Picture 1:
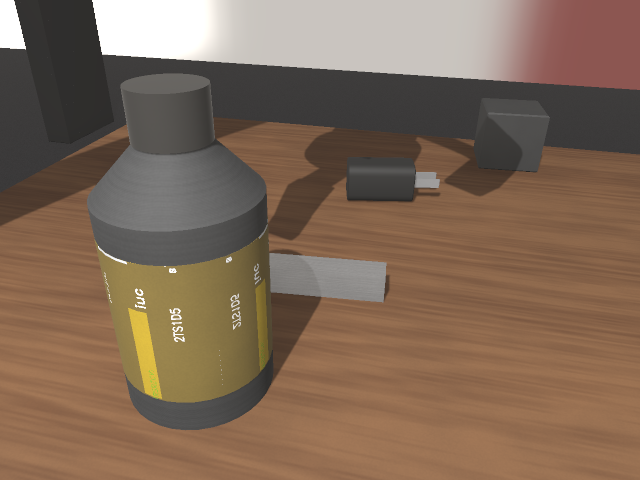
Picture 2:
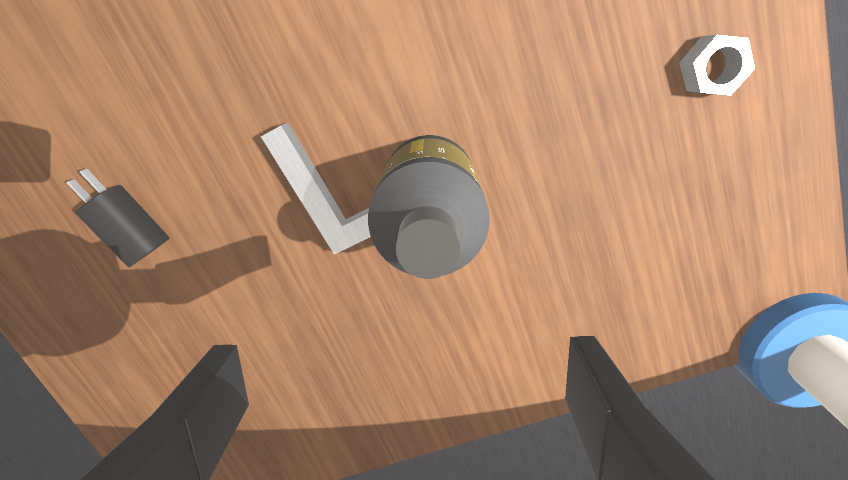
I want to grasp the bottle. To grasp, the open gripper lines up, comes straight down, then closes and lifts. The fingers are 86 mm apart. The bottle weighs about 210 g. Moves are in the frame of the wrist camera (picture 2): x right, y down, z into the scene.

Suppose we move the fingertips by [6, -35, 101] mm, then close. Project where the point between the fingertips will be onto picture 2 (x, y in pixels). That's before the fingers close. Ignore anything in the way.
[424, 239]

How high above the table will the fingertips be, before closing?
105 mm

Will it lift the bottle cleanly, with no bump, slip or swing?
Yes
